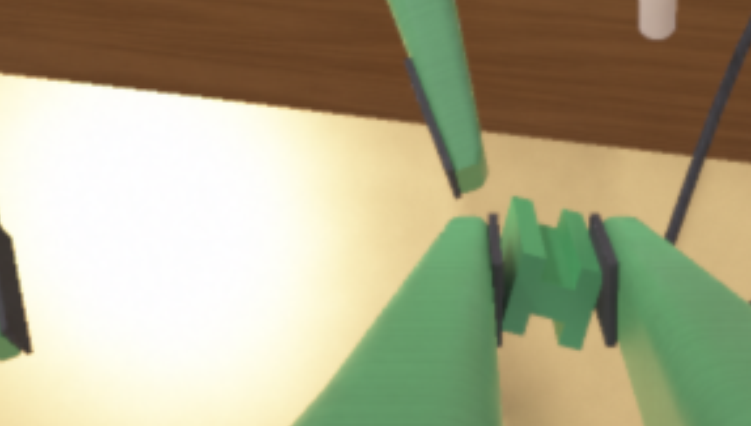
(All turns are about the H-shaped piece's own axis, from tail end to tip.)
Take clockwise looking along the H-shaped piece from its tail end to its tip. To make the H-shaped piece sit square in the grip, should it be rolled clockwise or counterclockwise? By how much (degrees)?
15.2 degrees counterclockwise

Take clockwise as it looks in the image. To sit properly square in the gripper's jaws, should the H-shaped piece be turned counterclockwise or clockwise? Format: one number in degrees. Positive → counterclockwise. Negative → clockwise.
+15.2

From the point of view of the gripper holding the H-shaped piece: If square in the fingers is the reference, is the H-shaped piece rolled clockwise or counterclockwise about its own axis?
Clockwise

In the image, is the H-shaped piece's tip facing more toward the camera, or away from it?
Away

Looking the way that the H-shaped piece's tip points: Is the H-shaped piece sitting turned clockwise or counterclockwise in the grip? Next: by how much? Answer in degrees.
15.2 degrees clockwise
